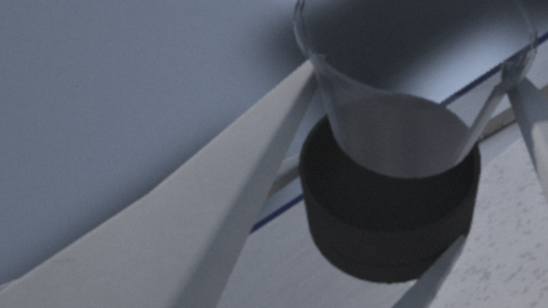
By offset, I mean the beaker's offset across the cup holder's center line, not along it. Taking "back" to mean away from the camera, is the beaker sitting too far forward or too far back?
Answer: too far forward
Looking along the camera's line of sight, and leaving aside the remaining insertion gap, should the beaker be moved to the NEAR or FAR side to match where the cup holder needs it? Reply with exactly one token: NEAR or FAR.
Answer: FAR
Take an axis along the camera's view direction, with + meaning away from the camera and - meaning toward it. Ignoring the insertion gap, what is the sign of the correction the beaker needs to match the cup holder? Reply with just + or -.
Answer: +
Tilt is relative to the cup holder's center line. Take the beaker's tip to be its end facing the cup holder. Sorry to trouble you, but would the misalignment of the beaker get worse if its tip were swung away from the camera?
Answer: No
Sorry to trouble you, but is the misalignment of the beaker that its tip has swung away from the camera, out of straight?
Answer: No
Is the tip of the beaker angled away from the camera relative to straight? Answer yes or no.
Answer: no
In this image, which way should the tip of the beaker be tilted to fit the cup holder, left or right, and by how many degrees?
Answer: Right, 5 degrees
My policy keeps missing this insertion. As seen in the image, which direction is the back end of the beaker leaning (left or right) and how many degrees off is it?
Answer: Right, 5 degrees
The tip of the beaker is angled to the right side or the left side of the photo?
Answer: It is angled to the left side.
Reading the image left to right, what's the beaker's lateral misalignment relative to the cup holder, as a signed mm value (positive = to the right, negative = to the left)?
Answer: +3.2 mm
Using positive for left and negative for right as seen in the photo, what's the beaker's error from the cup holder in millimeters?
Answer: -3.2 mm
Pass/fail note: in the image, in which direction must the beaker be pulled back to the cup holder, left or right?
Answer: Left
